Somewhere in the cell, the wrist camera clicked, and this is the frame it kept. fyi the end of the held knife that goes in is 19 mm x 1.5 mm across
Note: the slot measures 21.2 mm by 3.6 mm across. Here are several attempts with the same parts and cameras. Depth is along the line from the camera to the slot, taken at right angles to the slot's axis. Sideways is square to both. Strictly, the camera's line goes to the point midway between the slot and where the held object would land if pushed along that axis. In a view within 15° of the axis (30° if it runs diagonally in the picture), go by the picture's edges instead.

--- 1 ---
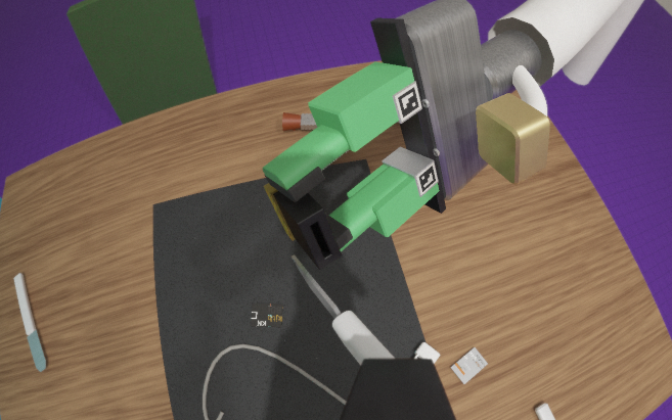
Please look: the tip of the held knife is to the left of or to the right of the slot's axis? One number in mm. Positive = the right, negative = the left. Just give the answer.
-15.4
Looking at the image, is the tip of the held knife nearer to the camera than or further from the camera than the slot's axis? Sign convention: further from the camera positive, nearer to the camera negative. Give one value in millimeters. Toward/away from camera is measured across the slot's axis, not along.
0.2
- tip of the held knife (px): (296, 264)
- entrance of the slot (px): (321, 241)
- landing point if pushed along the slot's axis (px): (295, 262)
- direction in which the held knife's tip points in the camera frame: [-0.55, -0.40, 0.73]

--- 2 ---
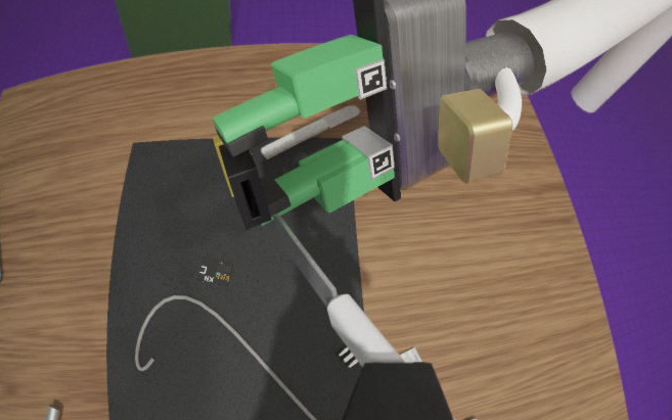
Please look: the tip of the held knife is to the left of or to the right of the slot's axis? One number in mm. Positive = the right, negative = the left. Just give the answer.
6.1
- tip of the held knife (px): (275, 223)
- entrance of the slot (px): (250, 200)
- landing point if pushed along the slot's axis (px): (263, 195)
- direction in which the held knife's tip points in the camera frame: [-0.60, -0.59, 0.54]

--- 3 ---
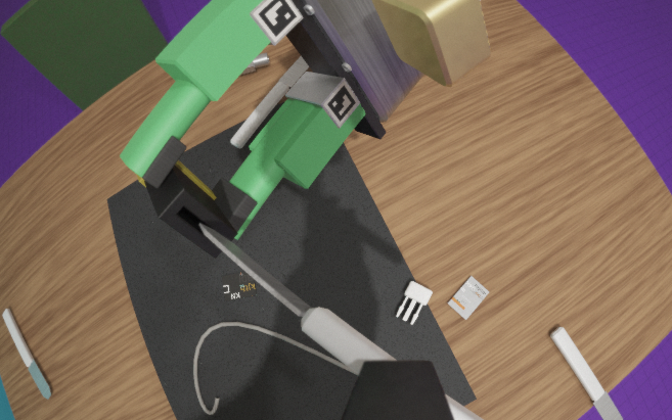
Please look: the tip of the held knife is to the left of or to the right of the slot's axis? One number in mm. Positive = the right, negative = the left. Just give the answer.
1.8
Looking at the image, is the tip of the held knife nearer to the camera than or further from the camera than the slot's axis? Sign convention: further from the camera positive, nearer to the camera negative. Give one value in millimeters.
0.3
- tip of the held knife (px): (206, 227)
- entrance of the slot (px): (200, 226)
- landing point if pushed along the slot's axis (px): (205, 224)
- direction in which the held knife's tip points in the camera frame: [-0.81, -0.55, 0.21]

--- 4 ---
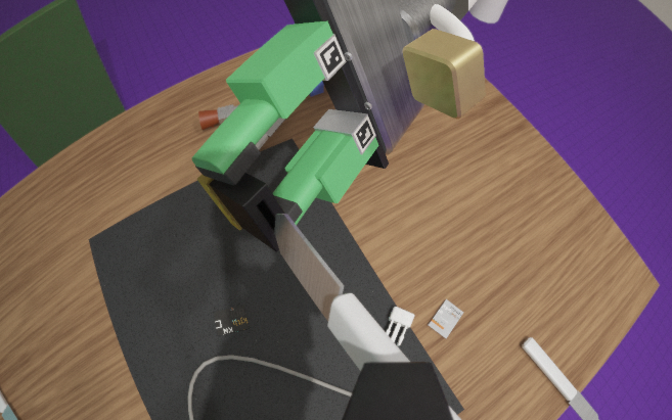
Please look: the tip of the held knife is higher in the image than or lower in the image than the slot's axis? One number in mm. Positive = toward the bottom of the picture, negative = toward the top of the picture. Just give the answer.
0.3
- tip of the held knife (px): (275, 223)
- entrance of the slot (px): (271, 220)
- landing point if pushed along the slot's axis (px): (271, 220)
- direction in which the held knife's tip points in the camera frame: [-0.60, -0.59, 0.54]

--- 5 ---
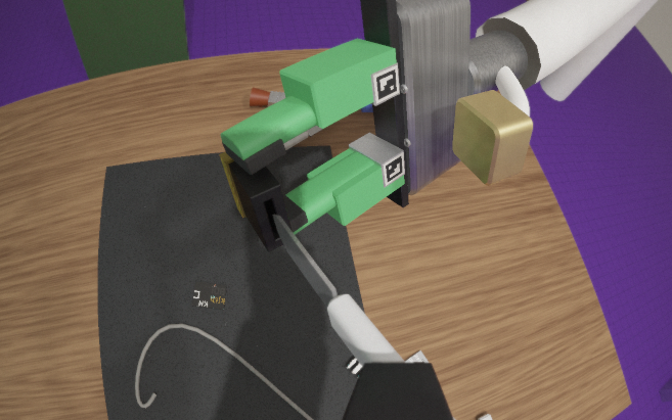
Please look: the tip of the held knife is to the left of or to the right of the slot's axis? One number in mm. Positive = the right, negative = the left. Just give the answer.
0.0
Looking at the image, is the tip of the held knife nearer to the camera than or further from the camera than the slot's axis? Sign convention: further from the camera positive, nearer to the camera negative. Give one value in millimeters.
0.0
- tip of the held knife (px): (275, 223)
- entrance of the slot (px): (274, 220)
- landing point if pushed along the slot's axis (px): (274, 220)
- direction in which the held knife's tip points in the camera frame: [-0.60, -0.59, 0.54]

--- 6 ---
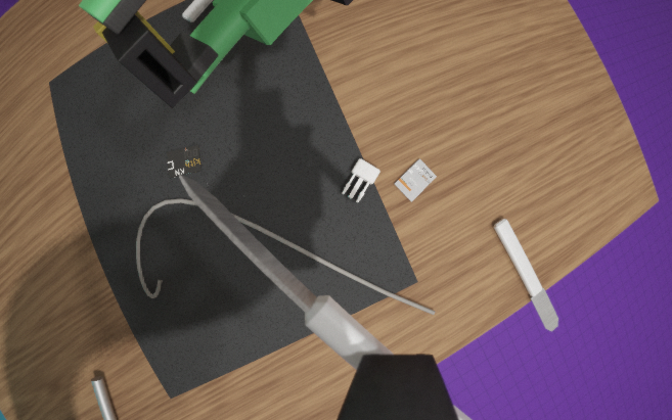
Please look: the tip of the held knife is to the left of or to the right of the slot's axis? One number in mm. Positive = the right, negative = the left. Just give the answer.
-12.2
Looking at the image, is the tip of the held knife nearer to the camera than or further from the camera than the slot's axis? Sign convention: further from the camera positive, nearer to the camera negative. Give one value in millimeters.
8.9
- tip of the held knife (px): (186, 178)
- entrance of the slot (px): (160, 72)
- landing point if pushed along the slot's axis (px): (143, 111)
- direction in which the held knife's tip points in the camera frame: [-0.71, -0.69, -0.13]

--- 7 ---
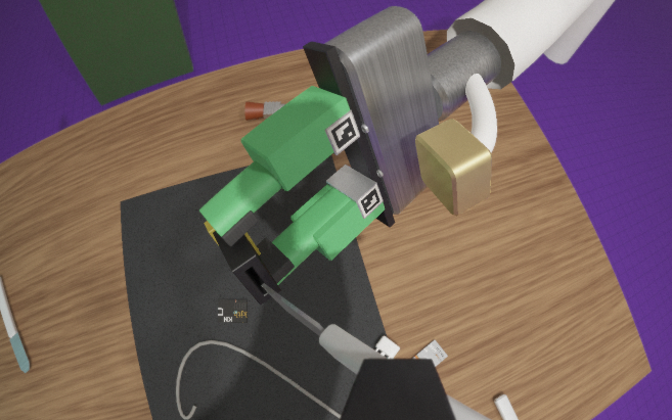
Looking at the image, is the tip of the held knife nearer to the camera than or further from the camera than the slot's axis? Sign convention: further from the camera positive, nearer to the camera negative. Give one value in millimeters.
-4.1
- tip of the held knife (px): (267, 291)
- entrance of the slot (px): (258, 282)
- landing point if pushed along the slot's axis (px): (257, 275)
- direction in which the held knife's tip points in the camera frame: [-0.70, -0.25, 0.67]
